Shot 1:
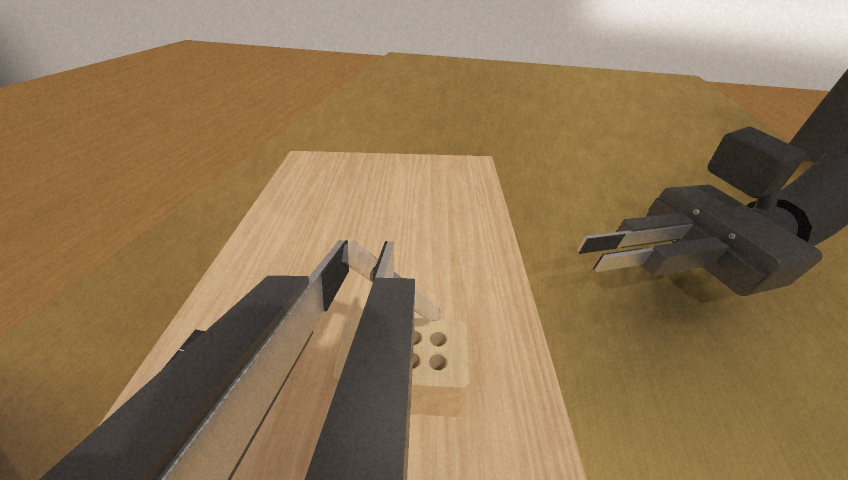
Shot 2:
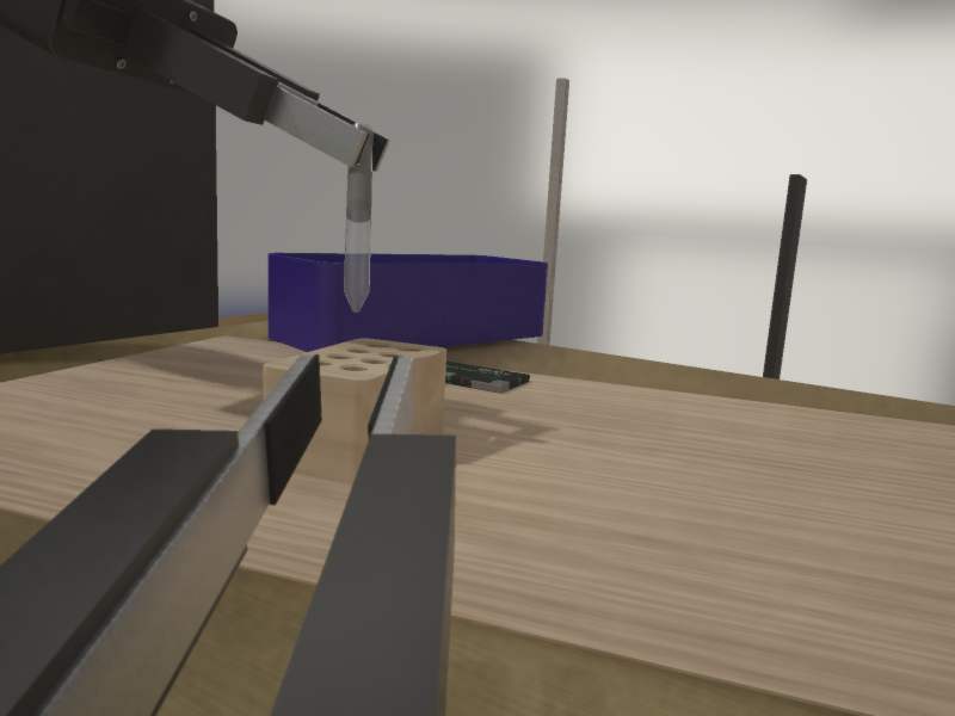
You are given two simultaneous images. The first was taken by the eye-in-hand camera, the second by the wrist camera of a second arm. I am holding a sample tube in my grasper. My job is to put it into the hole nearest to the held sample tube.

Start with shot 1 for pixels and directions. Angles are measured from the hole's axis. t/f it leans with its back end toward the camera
true
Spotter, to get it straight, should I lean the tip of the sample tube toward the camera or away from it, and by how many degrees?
Toward the camera, 19.0°
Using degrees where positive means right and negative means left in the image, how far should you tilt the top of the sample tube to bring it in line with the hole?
27.1°
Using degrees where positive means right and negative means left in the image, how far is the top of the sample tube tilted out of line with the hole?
-27.1°
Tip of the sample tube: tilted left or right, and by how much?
Right by 27.1°
